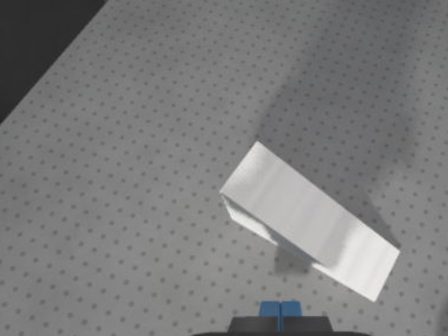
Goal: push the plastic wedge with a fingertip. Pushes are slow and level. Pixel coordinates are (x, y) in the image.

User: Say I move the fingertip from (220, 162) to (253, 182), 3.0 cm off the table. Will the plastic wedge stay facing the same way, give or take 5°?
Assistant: Yes.
